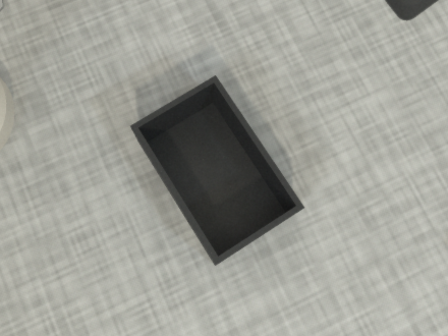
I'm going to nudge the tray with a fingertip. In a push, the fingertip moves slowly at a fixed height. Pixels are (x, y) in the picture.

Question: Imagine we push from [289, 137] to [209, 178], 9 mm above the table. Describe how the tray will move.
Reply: It slides along with almost no turn.
